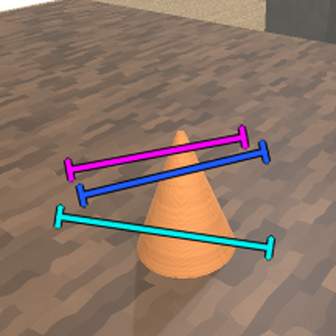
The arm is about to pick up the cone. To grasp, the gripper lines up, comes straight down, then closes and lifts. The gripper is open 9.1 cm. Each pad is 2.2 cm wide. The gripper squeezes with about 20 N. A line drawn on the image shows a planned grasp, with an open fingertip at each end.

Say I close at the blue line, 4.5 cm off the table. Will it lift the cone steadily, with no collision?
Yes
